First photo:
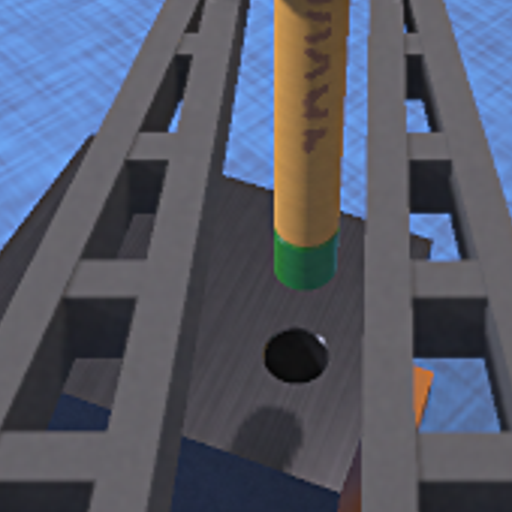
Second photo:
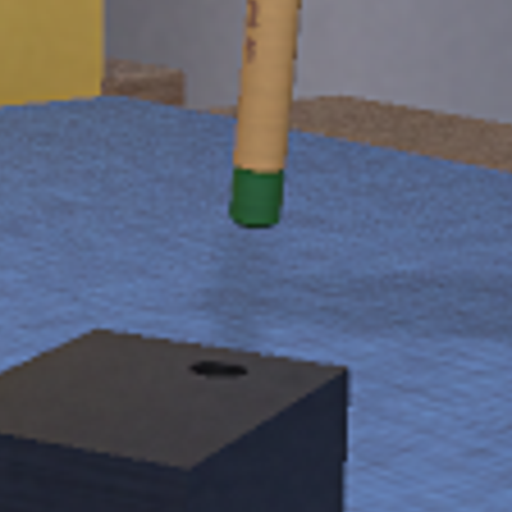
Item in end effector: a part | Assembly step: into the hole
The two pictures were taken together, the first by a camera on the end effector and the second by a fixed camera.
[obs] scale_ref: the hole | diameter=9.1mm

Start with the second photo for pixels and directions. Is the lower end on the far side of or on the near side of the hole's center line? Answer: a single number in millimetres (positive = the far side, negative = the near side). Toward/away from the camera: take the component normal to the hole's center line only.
-0.5
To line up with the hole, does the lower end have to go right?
No
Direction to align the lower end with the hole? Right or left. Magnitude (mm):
Left, 4.9 mm
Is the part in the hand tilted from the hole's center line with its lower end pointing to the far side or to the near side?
Far side
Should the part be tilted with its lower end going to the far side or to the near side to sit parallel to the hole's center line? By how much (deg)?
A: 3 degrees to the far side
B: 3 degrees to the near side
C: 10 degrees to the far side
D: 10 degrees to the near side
B
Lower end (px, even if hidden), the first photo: [305, 268]
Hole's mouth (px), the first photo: [296, 355]
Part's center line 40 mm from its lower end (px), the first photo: [311, 38]
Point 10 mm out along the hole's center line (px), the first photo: [300, 309]
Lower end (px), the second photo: [254, 224]
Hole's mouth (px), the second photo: [218, 369]
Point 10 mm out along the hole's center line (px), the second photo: [220, 308]
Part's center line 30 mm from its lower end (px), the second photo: [270, 37]
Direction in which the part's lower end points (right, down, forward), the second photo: [-0.05, 0.97, 0.24]
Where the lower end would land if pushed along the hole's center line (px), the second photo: [249, 371]
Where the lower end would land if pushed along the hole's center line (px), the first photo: [293, 385]
